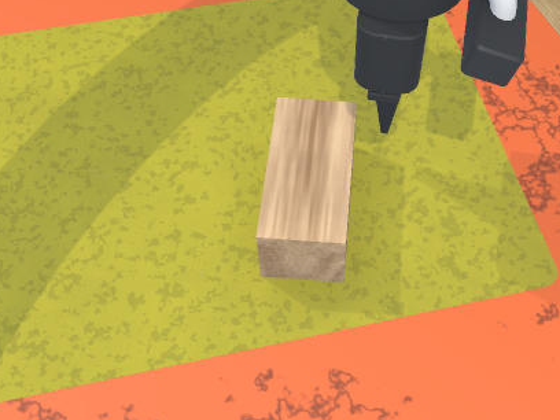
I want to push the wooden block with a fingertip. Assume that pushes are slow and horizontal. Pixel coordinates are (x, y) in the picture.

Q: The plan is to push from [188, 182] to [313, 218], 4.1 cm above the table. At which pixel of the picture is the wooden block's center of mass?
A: [309, 187]

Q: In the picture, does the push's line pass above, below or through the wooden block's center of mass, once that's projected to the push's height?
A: Below it

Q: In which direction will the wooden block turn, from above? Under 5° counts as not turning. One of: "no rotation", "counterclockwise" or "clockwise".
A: counterclockwise
